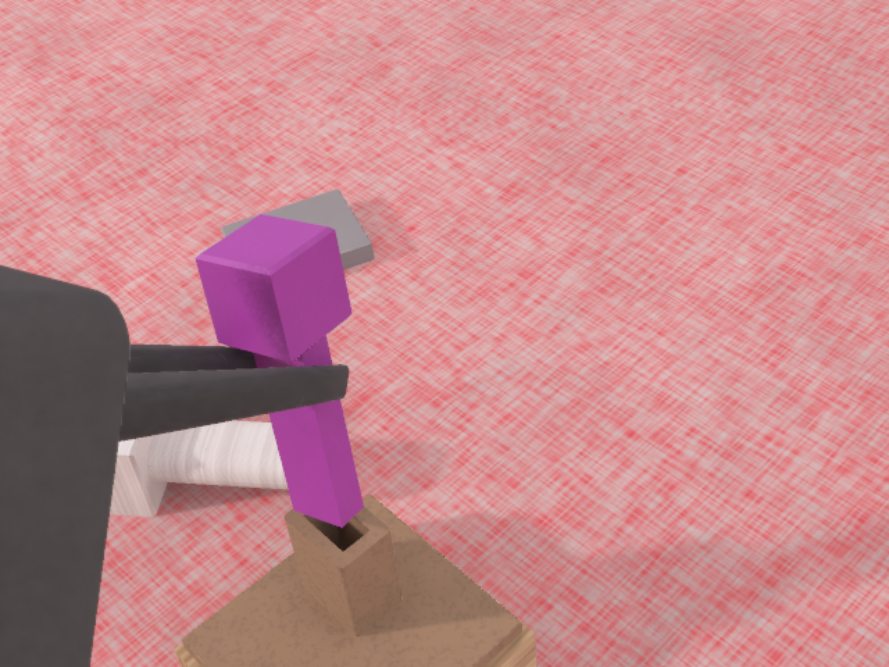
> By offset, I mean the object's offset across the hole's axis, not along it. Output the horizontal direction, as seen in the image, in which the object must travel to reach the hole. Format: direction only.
right

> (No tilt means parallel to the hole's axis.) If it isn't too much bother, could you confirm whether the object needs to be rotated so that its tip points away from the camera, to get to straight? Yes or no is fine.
Yes

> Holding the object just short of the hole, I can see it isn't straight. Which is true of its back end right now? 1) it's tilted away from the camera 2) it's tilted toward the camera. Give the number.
1

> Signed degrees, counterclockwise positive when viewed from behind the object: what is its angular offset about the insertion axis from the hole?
+14

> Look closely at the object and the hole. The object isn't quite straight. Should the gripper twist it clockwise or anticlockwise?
clockwise

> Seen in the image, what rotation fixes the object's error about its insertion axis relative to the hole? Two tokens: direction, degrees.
clockwise 14
